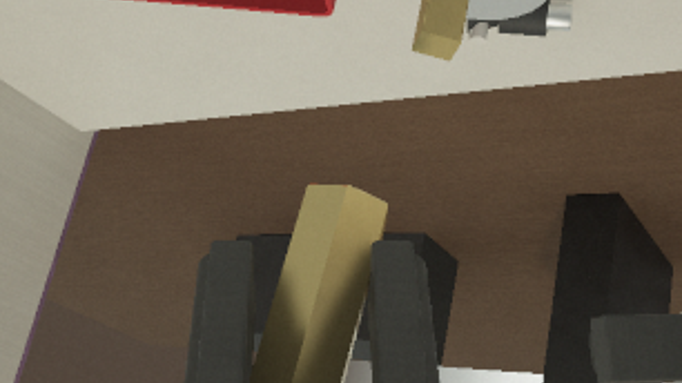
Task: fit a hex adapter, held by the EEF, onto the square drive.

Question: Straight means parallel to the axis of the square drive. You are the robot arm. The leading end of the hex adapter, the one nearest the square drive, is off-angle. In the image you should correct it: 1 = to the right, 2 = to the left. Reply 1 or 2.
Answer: 2
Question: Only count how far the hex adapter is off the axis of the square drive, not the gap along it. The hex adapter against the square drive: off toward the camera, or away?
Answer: away
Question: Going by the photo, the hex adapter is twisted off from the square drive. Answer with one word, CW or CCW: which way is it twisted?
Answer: CCW
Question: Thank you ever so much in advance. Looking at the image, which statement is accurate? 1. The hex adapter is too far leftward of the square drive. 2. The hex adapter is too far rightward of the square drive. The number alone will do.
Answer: 1
